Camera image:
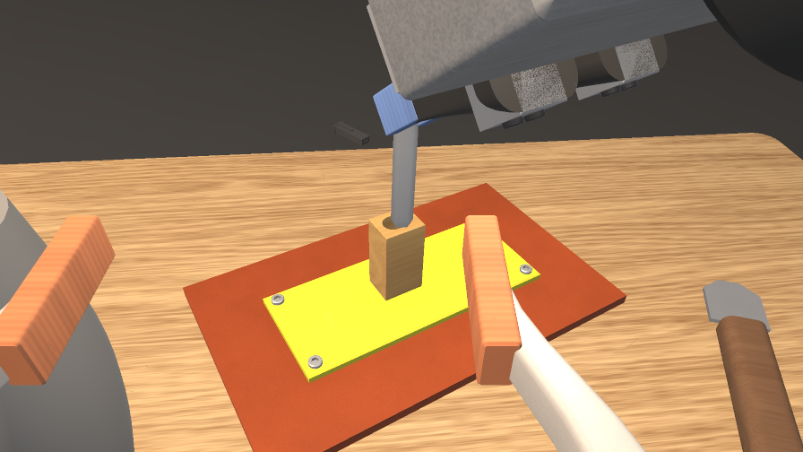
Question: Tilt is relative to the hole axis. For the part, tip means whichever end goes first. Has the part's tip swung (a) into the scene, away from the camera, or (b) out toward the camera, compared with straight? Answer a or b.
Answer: b
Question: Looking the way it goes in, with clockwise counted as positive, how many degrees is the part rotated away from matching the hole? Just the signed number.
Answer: +26.2
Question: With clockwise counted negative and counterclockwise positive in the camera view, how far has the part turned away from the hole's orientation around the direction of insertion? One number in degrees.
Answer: -26.2°
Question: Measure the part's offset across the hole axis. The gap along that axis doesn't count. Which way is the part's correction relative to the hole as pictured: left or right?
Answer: Left
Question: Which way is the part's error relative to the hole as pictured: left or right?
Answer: Right
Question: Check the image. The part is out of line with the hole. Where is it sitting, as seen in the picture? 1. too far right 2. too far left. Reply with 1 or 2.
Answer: 1
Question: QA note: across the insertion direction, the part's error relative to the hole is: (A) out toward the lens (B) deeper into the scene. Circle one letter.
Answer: A
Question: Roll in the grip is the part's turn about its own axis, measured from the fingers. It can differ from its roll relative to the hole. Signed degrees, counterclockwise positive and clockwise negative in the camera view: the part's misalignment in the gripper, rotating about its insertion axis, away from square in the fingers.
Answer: -31.2°
